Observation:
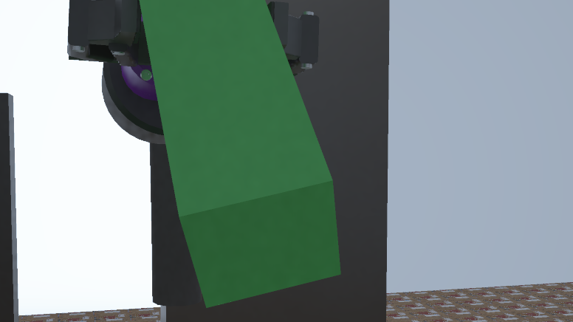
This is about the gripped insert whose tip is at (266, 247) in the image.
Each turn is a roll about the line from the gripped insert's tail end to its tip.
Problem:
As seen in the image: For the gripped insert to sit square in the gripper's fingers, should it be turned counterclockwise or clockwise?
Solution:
Clockwise
